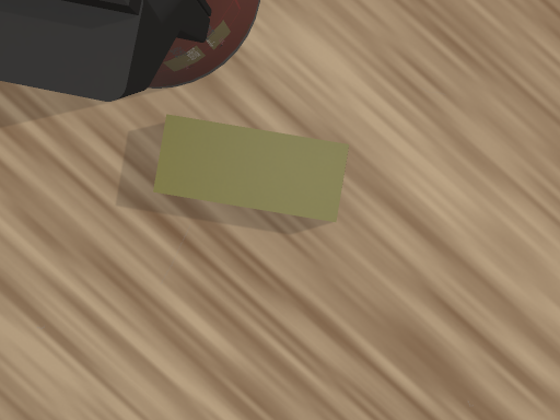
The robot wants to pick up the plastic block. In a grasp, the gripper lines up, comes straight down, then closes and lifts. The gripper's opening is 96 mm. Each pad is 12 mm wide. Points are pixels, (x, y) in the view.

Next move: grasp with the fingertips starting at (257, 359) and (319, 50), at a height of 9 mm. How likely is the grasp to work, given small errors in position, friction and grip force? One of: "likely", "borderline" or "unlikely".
likely
